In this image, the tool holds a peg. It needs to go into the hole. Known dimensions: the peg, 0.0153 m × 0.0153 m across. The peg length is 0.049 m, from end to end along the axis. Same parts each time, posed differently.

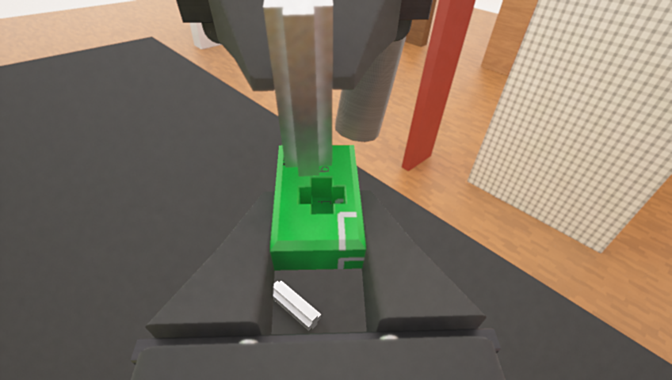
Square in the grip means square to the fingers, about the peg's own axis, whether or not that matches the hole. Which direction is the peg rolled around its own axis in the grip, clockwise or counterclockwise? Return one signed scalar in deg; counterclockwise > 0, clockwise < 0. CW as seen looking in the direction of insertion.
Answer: 1

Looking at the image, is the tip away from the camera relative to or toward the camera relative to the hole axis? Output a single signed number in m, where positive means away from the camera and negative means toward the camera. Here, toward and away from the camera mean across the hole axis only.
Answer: 0.0045

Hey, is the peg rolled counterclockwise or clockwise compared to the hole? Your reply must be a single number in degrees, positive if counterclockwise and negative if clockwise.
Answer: 1

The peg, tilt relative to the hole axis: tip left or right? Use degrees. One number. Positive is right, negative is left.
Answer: 1

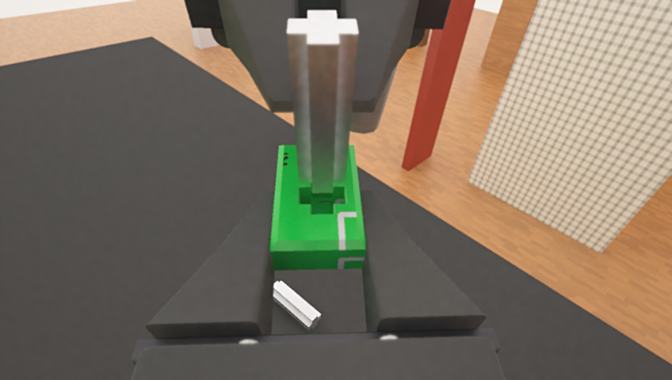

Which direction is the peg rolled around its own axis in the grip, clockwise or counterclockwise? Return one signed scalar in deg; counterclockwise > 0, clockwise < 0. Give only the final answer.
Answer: 0

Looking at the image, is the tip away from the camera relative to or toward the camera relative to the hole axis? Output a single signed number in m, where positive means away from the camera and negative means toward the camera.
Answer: 0.0000

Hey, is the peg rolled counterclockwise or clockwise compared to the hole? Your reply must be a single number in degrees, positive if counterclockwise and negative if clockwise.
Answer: 0

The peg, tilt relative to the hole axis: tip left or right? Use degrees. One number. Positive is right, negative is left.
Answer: 0

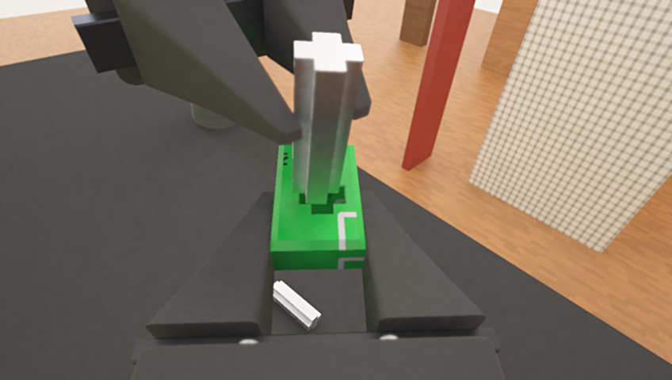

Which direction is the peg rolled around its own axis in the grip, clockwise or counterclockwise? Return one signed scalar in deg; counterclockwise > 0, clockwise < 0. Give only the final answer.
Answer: -28

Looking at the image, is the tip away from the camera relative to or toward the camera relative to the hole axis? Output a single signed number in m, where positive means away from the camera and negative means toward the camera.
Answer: -0.0008

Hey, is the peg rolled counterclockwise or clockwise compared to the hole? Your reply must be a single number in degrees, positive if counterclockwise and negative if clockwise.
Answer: 2

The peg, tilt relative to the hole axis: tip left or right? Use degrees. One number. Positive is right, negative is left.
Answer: -4

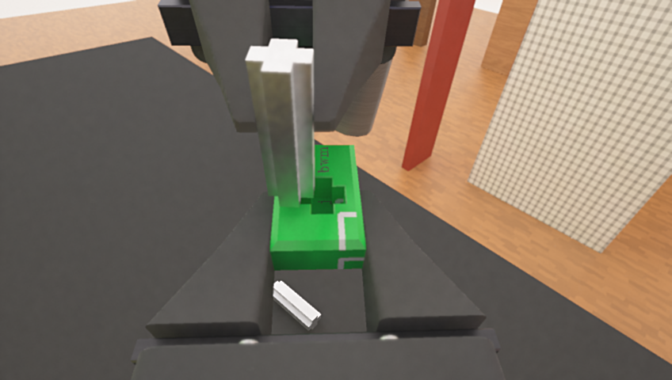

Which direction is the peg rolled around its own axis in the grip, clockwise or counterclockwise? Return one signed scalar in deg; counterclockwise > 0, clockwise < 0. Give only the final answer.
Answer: -4

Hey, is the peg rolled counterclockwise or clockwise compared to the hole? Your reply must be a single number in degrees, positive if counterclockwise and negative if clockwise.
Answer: -4

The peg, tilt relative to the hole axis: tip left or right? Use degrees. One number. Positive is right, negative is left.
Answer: -1

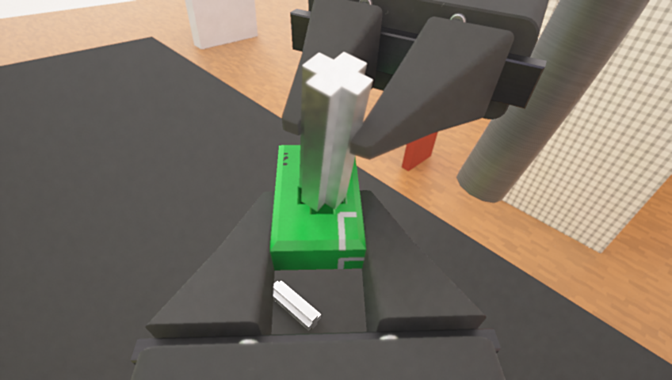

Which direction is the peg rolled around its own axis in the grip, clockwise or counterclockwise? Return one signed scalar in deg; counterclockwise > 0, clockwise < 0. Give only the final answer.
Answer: -6

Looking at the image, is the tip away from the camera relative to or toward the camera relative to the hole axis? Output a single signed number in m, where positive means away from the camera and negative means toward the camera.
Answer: -0.0004

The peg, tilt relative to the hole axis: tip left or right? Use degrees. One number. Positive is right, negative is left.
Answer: -4

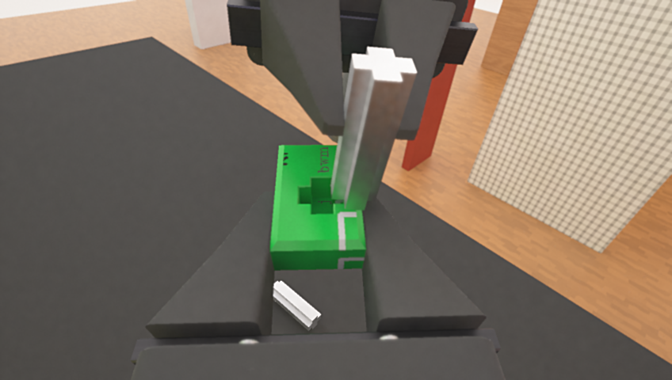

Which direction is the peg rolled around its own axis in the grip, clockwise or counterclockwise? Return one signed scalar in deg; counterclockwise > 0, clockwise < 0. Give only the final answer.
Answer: 0

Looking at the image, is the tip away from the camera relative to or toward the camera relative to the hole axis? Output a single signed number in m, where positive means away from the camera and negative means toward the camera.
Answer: 0.0008

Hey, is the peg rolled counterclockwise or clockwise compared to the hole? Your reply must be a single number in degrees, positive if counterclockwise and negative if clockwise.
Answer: 0

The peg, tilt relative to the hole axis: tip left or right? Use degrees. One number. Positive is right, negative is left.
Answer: -5
